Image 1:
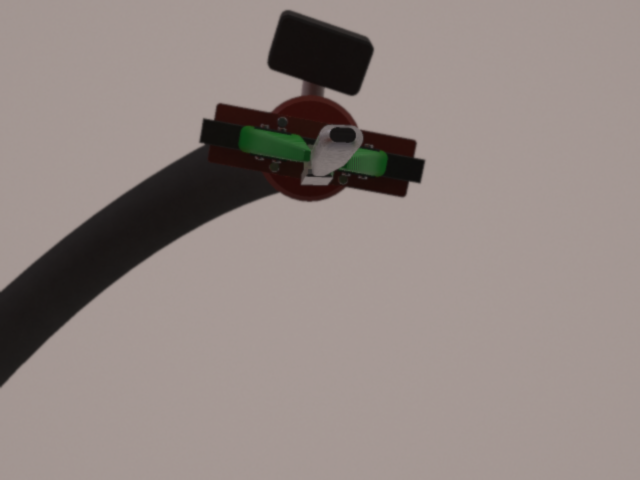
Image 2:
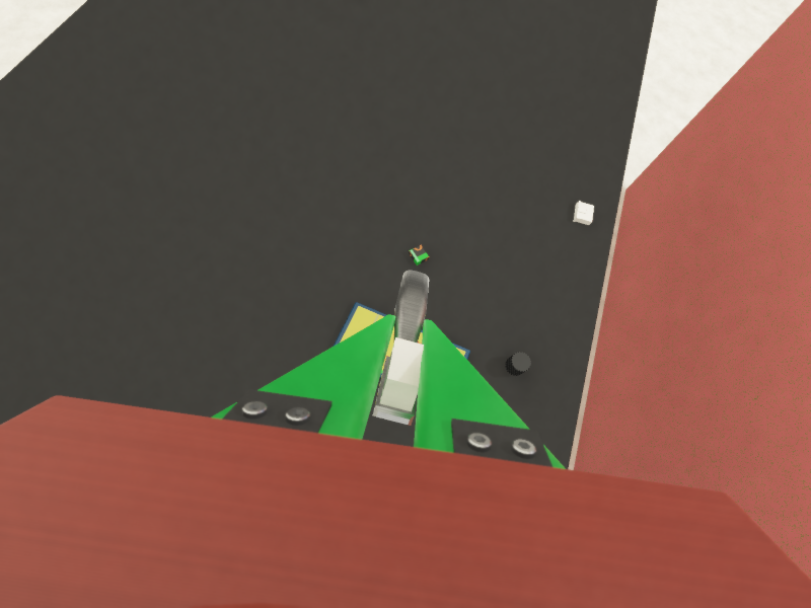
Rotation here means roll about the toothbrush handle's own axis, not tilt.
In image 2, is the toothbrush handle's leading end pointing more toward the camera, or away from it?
away
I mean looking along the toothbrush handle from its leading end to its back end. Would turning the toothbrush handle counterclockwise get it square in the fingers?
no
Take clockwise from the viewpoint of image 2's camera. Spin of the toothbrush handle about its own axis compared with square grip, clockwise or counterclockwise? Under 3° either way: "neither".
clockwise
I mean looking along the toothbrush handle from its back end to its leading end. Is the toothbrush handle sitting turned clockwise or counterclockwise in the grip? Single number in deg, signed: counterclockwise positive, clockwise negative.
-8
